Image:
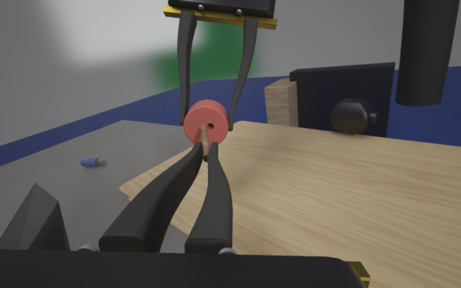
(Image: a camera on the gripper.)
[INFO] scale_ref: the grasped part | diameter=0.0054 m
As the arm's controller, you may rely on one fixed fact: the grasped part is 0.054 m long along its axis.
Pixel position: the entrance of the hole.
[210, 126]
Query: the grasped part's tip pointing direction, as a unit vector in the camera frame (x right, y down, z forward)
[-0.14, -0.43, 0.89]
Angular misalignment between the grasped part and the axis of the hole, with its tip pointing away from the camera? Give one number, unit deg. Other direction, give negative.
3
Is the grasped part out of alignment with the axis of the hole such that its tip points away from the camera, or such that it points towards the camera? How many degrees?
Away, 3°
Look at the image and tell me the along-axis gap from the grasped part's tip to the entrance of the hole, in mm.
8.0 mm
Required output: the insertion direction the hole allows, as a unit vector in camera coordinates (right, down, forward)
[0.02, -0.44, 0.90]
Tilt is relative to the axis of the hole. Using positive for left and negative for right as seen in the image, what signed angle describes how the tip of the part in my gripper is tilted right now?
9°
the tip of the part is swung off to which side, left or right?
left
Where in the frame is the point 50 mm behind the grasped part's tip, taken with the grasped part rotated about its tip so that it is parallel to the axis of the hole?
[194, 156]
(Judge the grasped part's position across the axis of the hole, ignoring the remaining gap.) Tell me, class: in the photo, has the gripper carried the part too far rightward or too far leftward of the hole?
It has carried it too far leftward.
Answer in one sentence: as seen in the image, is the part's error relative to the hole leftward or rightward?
Its error is leftward.
